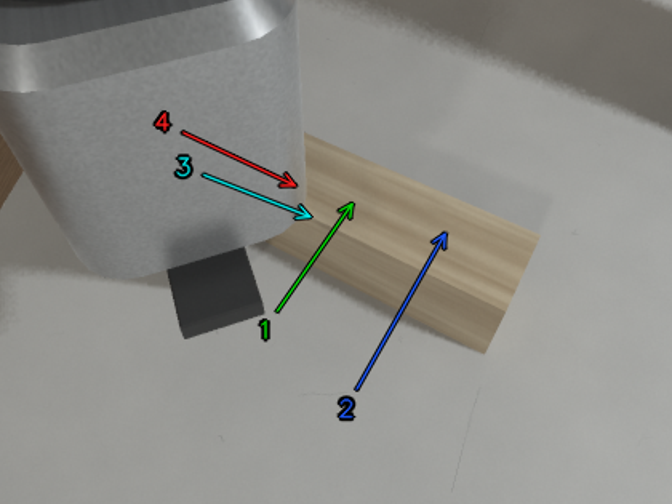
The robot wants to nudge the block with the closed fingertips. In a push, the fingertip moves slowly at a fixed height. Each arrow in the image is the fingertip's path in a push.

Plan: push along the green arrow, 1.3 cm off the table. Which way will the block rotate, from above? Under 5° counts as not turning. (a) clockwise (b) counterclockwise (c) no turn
a
